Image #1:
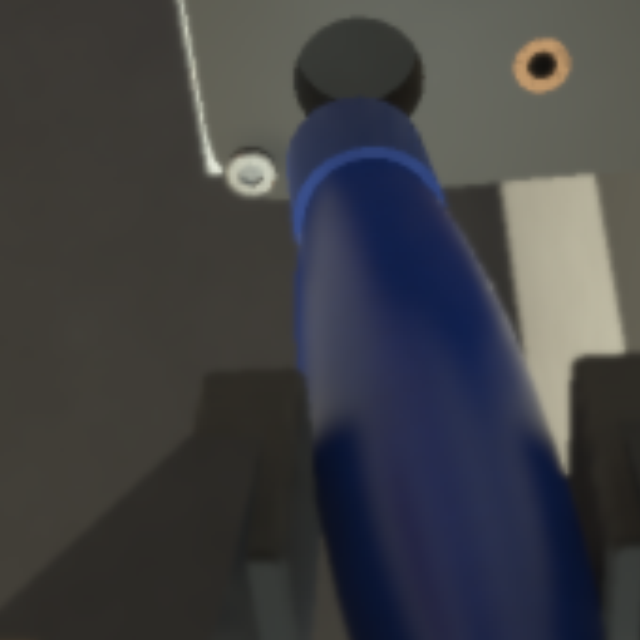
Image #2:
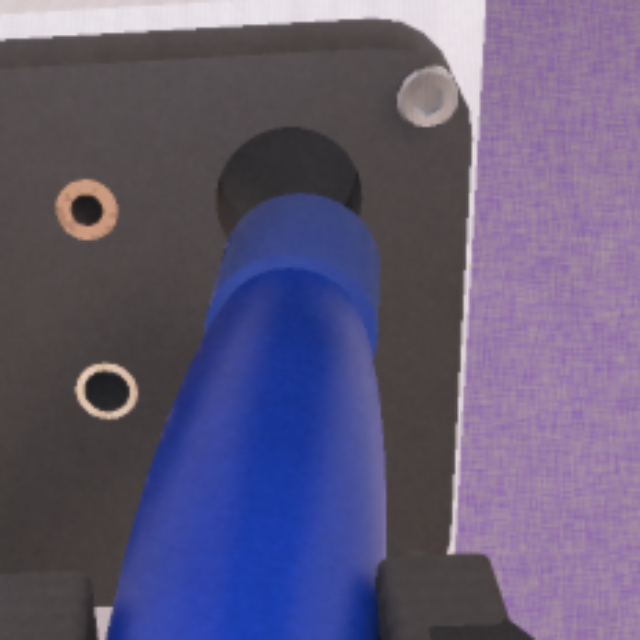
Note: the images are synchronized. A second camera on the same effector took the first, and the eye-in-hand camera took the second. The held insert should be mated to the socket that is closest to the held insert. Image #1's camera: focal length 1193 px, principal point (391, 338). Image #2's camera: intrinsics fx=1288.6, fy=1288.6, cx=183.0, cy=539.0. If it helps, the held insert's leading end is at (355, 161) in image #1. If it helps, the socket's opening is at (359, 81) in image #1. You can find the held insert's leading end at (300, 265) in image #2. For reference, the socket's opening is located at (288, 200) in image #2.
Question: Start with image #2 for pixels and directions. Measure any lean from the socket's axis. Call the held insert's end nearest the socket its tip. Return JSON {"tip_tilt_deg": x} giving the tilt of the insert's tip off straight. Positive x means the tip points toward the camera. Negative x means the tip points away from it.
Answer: {"tip_tilt_deg": 4}
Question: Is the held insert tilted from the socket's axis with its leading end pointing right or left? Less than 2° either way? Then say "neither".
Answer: right
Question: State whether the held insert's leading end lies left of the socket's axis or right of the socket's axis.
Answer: right
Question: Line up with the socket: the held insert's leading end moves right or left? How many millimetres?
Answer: left, 1.2 mm
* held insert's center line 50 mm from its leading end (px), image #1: (415, 395)
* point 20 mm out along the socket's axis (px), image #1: (364, 147)
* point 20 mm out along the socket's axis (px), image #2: (289, 261)
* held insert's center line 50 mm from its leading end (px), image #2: (257, 549)
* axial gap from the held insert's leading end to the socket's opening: 22.6 mm
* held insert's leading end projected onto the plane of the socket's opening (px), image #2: (298, 197)
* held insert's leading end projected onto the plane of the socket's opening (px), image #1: (350, 84)
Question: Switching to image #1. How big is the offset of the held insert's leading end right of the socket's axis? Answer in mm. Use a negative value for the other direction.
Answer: -1.2
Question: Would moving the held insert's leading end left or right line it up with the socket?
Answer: right
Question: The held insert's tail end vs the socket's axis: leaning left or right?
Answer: right
